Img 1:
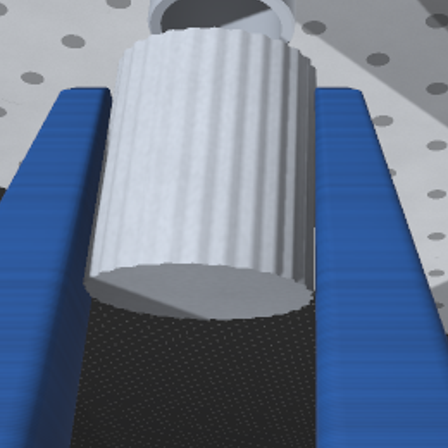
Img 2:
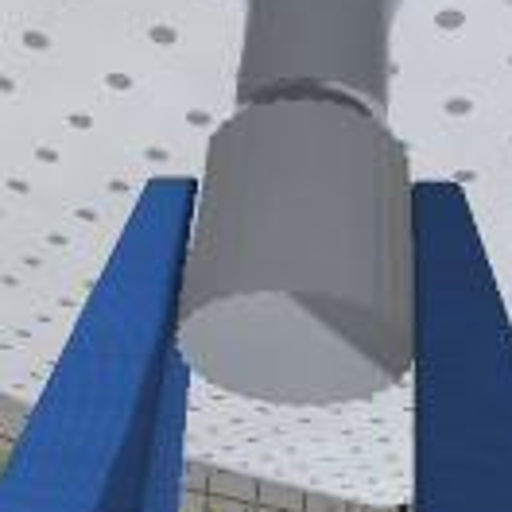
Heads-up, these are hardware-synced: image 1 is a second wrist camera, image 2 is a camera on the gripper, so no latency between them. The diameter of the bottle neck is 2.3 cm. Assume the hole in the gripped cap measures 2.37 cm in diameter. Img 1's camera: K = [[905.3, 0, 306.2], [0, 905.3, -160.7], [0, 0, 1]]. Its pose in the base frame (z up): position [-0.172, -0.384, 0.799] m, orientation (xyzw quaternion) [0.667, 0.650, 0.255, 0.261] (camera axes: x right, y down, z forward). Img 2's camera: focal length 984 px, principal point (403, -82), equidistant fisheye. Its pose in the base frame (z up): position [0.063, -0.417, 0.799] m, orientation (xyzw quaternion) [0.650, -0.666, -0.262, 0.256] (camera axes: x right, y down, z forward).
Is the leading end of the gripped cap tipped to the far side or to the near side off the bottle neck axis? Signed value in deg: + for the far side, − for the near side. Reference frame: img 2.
8
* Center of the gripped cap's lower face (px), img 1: (218, 73)
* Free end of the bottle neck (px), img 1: (221, 27)
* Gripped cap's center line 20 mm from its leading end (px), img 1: (206, 212)
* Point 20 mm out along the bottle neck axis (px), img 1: (211, 147)
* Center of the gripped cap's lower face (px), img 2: (306, 170)
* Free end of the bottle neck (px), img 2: (310, 123)
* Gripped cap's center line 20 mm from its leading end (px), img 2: (298, 287)
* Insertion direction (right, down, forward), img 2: [0.00, -0.68, 0.73]
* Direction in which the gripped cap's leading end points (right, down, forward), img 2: [-0.02, -0.57, 0.82]
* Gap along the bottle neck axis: 8.2 mm
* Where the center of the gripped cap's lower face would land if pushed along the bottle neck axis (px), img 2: (309, 123)
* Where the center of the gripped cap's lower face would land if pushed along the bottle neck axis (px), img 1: (222, 28)
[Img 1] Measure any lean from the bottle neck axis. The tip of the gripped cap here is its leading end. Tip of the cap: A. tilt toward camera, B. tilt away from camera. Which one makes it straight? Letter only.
B
